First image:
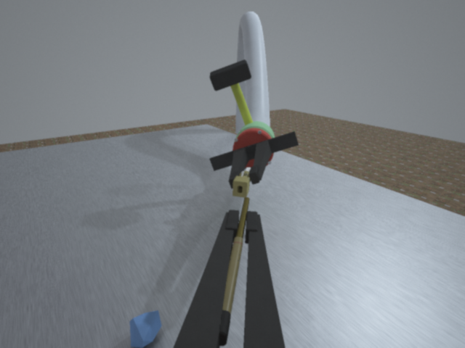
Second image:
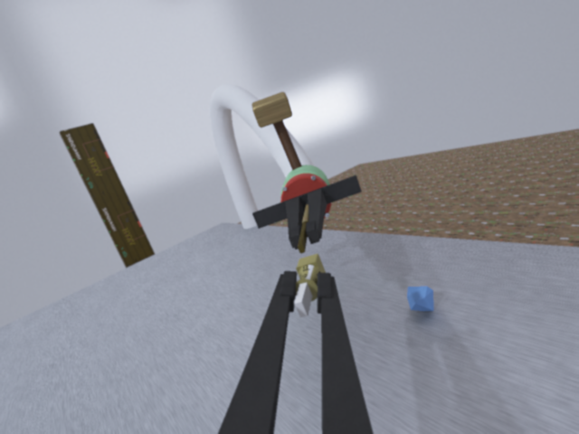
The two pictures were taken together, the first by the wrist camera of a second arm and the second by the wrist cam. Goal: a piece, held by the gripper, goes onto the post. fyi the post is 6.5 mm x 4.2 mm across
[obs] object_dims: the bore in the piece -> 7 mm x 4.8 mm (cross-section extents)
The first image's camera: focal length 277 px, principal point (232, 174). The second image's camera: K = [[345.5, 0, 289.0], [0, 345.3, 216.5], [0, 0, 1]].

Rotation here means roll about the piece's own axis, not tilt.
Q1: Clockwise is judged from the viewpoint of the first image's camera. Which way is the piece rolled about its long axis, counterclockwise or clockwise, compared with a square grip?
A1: Clockwise

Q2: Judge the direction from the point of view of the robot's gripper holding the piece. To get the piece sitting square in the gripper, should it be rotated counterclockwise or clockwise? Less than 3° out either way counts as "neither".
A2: Clockwise

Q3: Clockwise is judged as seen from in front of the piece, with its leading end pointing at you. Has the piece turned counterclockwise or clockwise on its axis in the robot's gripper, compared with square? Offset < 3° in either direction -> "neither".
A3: Clockwise

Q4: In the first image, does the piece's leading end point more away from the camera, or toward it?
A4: Toward

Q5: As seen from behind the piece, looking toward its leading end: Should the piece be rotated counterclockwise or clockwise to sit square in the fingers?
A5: Clockwise
